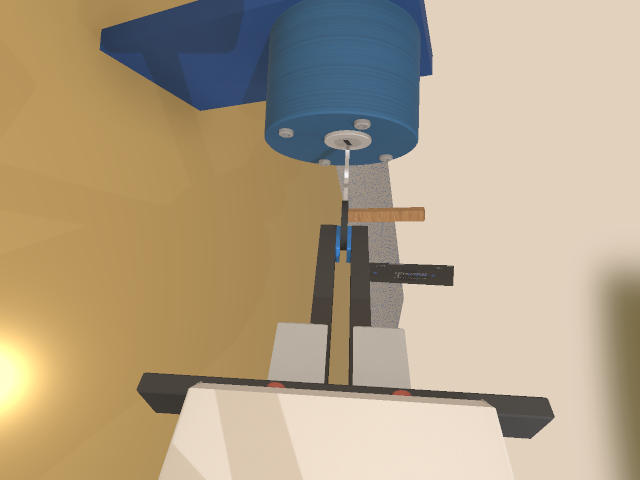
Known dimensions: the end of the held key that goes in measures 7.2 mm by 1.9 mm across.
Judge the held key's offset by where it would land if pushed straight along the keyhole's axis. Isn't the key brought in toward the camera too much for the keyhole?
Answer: Yes
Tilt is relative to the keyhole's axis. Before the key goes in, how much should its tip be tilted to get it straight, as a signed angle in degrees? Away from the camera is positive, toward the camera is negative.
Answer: -5°
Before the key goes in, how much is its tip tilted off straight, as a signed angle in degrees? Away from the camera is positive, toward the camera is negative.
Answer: +5°
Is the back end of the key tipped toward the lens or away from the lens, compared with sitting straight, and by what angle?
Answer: Toward the lens, 5°
